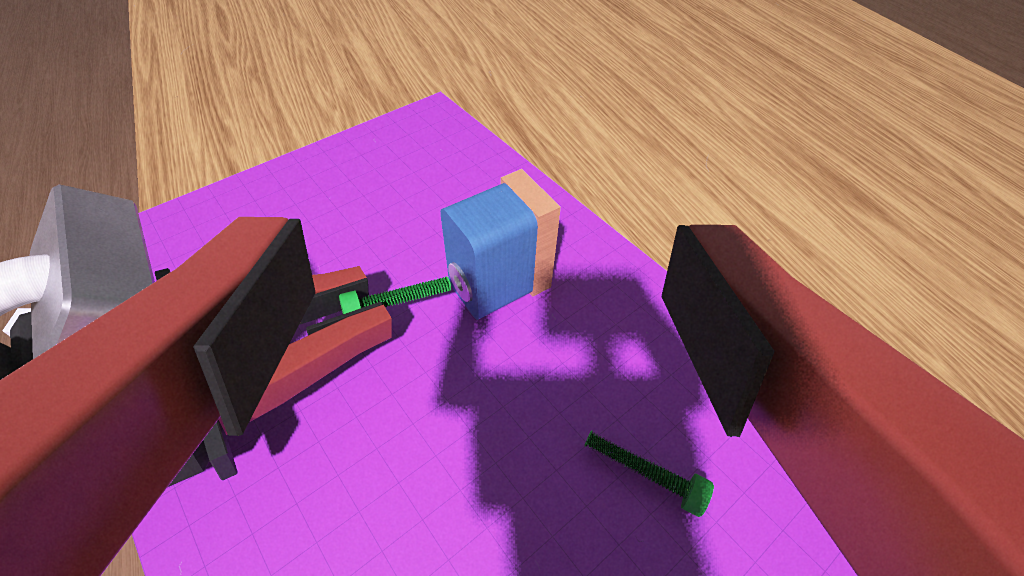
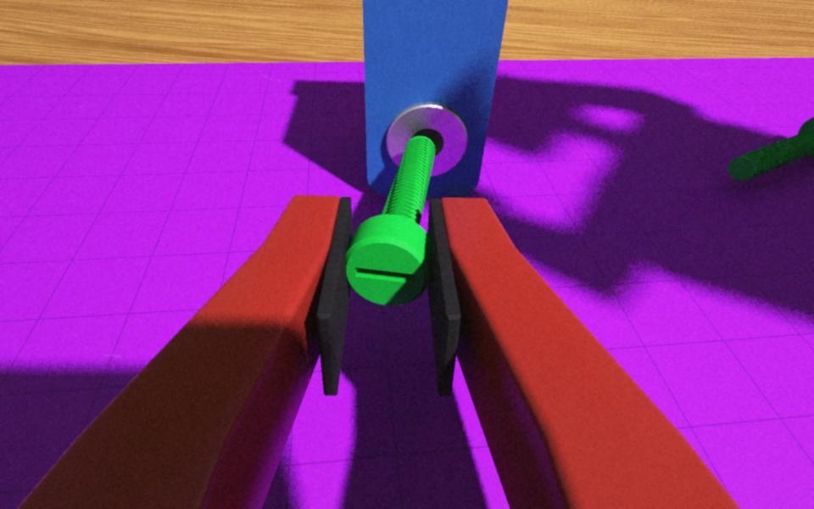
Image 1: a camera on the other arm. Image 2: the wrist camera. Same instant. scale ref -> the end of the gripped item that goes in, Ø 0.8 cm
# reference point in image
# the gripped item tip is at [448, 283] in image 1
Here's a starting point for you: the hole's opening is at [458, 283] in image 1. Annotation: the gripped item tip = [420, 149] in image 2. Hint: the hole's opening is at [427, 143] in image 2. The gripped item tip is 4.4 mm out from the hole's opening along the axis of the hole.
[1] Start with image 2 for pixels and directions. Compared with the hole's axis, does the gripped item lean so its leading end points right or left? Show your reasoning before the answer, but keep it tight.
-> Leading end at [420, 149]
50 mm back along its center line: [388, 265]
If it were straight, that would be at [431, 291]
The difference has a component of 39.7 px left
At about 5.55 px/mm, that's 39.7 / 5.55 = 7.2 mm
Its tail end leans asin(7.2 / 50) = 8° that way, so its leading end points right
Final answer: right
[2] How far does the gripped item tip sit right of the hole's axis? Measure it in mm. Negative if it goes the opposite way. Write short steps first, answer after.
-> Leading end at [420, 149], hole at [427, 143]
Gap along the axis ≈ 4.4 mm
Pushed straight in, it lands at [420, 141]
Its miss has a component of 6.8 px left
Scale that way ≈ 3.75 px/mm
Offset = 6.8 / 3.75 = 1.8 mm
Final answer: -1.8
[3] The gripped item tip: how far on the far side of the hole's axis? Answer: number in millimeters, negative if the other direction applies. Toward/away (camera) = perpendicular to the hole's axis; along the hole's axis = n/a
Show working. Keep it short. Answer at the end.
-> Image 2: leading end at [420, 149], hole at [427, 143]
Image 1: leading end at [448, 283], hole at [458, 283]
Let g be the gap along the axis, d the offset away from image 2's camera, and s the offset to the right in image 2
s ≈ -1.8 mm
In image 2 it looks 1.3 mm out along the axis: 0.5 g + 0.86 d + 0.01 s = 1.3
In image 1 it looks 4.4 mm out along the axis: 0.97 g + 0.19 d - 0.18 s = 4.4
Solving: g = 4.4 mm, d = -1.0 mm
Final answer: -1.0
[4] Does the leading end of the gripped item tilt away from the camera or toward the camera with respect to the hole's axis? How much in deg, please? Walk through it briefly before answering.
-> If it were straight, the gripped item would be seen about 31° from end-on
It's seen about 24° from end-on
Its tail end leans 31 - 24 = 7° toward the camera, so its leading end points away from the camera
Final answer: 7° away
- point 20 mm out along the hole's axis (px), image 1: [423, 300]
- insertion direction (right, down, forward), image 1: [0.84, -0.42, 0.34]
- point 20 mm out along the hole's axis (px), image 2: [431, 187]
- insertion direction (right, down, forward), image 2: [-0.02, -0.68, 0.73]
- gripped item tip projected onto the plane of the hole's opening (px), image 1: [456, 279]
